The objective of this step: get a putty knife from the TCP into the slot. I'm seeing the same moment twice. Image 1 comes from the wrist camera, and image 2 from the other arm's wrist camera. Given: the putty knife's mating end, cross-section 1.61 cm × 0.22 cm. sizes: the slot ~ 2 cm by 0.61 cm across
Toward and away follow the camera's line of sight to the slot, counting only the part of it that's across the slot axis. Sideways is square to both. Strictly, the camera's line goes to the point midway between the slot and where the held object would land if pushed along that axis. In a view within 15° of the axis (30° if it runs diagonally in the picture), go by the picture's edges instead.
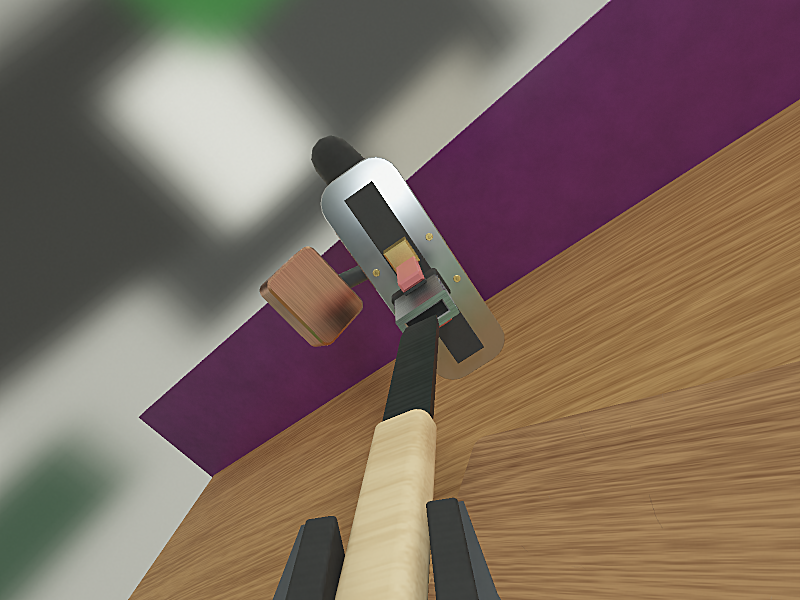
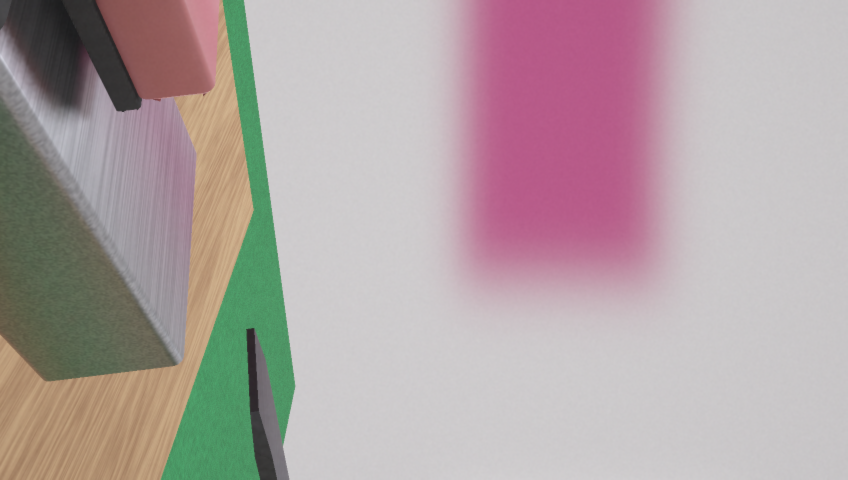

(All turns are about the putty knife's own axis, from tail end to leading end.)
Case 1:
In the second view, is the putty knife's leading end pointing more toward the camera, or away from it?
toward
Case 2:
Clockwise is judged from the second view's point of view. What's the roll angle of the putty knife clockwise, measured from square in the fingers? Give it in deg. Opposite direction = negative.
21.1
